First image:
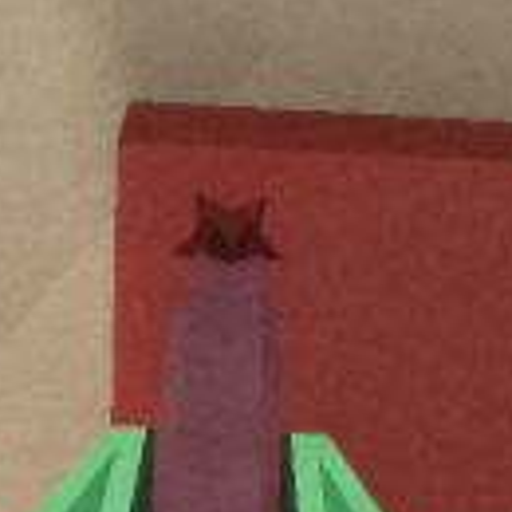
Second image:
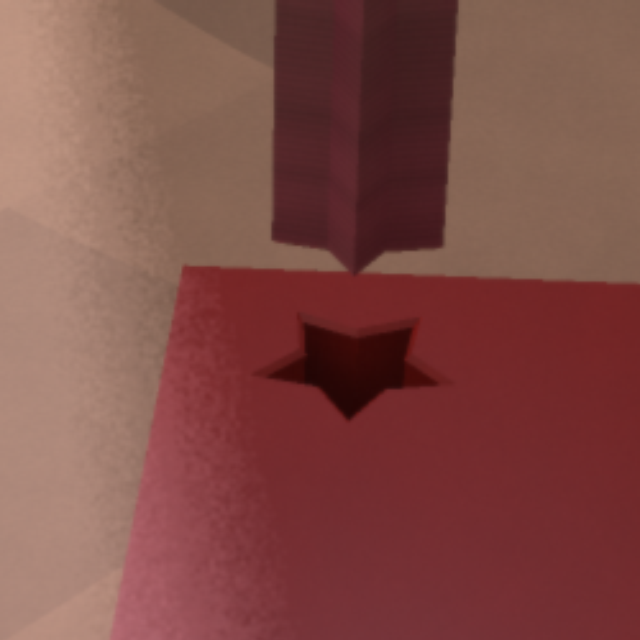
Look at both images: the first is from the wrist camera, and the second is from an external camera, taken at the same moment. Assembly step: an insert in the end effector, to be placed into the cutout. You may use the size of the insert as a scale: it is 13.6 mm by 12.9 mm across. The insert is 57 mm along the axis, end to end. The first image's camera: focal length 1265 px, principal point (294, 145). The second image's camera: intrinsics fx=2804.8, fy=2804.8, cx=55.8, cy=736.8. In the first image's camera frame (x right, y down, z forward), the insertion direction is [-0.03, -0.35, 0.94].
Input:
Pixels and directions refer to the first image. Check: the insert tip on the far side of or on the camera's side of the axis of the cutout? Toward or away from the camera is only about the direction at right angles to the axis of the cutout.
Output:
far side
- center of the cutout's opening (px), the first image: (229, 241)
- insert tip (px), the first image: (226, 291)
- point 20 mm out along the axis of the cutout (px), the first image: (225, 309)
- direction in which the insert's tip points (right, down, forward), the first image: [-0.03, -0.35, 0.94]
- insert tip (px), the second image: (358, 232)
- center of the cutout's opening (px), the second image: (354, 361)
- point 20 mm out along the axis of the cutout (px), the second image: (362, 147)
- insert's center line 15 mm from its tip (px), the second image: (365, 61)
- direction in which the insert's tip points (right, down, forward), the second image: [0.04, 0.75, 0.66]
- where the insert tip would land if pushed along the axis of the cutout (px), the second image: (353, 368)
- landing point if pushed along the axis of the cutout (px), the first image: (229, 248)
